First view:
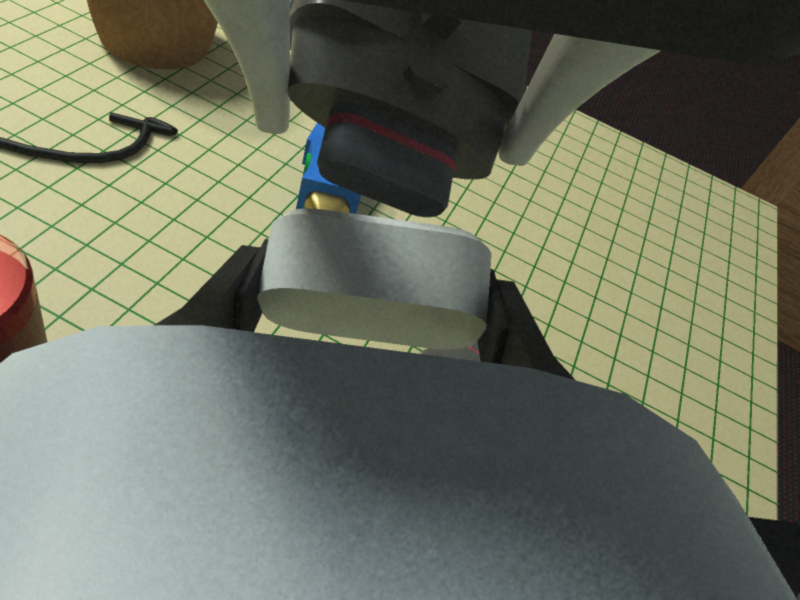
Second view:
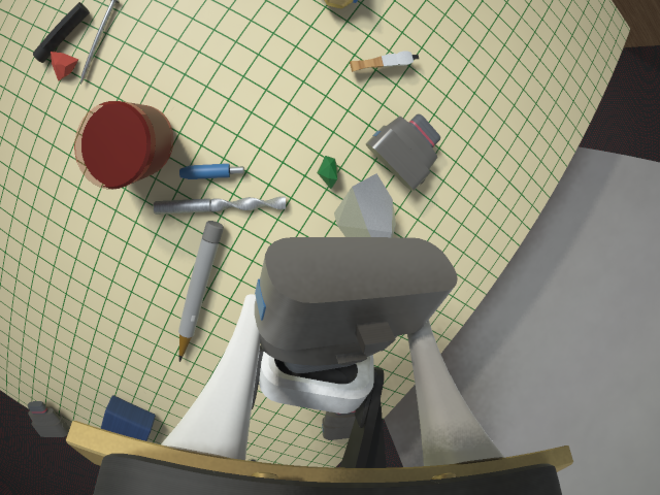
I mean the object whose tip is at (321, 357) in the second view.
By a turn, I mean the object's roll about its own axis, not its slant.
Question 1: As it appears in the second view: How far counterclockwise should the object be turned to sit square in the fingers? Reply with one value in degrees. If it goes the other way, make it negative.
-18
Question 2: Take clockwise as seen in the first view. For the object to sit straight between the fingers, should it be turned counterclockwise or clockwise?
counterclockwise
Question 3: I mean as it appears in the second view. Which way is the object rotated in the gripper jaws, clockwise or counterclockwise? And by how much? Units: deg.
counterclockwise, 18 deg
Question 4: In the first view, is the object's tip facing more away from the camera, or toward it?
toward
